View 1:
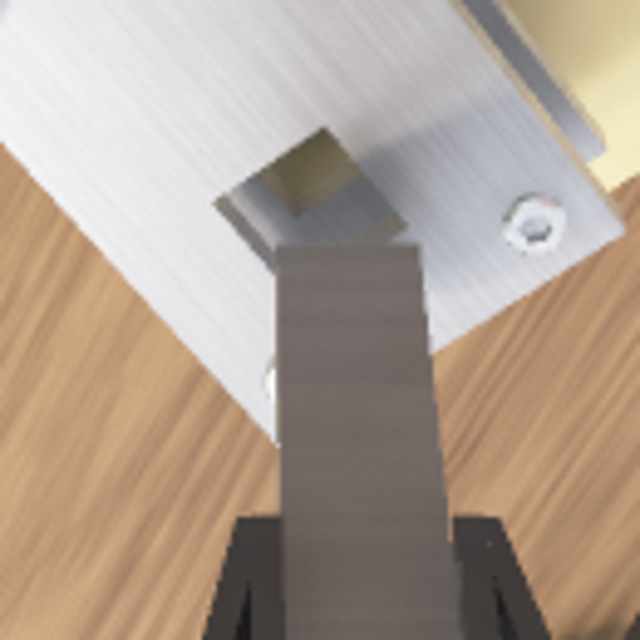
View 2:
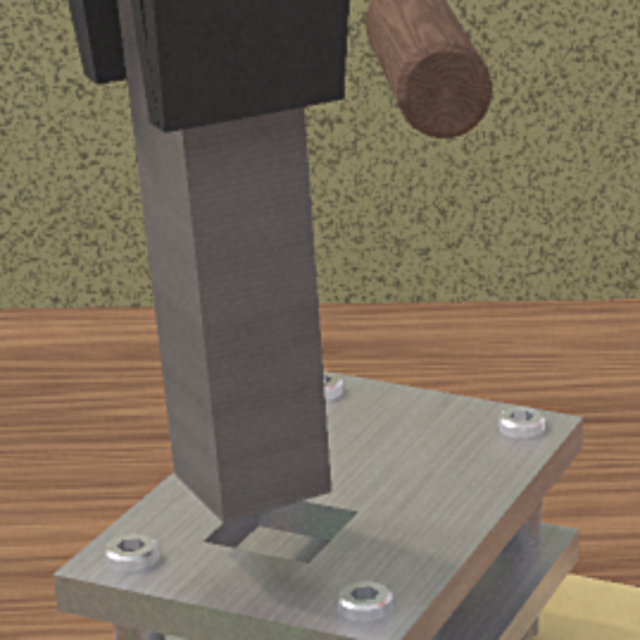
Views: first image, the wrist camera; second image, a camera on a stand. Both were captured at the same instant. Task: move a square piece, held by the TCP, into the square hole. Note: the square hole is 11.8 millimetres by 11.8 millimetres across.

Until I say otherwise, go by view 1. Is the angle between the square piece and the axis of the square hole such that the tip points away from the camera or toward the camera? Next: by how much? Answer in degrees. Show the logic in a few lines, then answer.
If it were straight, the square piece would be seen about 30° from end-on
It's seen about 32° from end-on
Its rear end leans 32 - 30 = 2° away from the camera, so its tip points toward the camera
=> toward, 2°
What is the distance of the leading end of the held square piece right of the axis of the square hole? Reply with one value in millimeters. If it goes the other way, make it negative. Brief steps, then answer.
Tip at (346, 303), square hole at (310, 214)
Gap along the axis ≈ 7.3 mm
Pushed straight in, it lands at (344, 259)
Its miss has a component of 33.2 px right
Scale that way ≈ 11.98 px/mm
Offset = 33.2 / 11.98 = 2.8 mm
=> 2.8
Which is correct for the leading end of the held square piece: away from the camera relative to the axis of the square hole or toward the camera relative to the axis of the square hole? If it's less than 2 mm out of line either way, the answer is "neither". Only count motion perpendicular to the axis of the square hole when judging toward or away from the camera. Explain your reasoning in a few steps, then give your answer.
View 1: tip at (346, 303), square hole at (310, 214)
View 2: tip at (252, 483), square hole at (282, 526)
Let g be the gap along the axis, d the offset away from view 1's camera, and s the offset to the right in view 1
s ≈ 2.8 mm
In view 1 it looks 7.2 mm out along the axis: 0.47 g + 0.88 d - 0.01 s = 7.2
In view 2 it looks 4.3 mm out along the axis: 0.88 g - 0.21 d - 0.42 s = 4.3
Solving: g = 7.3 mm, d = 4.3 mm
=> away
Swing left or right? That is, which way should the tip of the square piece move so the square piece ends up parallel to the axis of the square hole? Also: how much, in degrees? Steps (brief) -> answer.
Tip at (346, 303)
30 mm back along its center line: (359, 526)
If it were straight, that would be at (354, 514)
The difference has a component of 5.4 px right
At about 13.95 px/mm, that's 5.4 / 13.95 = 0.4 mm
Its rear end leans asin(0.4 / 30) = 1° that way, so its tip points left
=> right, 1°
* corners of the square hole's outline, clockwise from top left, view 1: (211, 202), (325, 125), (409, 227), (296, 300)
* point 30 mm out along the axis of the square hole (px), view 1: (313, 409)
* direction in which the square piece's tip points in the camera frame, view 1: [0.00, -0.58, 0.81]
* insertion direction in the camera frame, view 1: [0.01, -0.55, 0.84]
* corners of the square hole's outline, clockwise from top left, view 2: (202, 541), (256, 491), (358, 511), (309, 563)
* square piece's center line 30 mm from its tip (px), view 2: (224, 190)
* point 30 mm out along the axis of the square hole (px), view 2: (266, 246)
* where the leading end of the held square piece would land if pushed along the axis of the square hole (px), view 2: (257, 548)
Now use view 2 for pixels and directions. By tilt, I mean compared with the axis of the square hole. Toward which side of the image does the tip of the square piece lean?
Right
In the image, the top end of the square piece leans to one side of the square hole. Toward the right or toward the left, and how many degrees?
Toward the left, 2°
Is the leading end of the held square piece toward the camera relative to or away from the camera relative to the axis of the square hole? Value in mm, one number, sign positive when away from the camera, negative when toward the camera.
-4.4
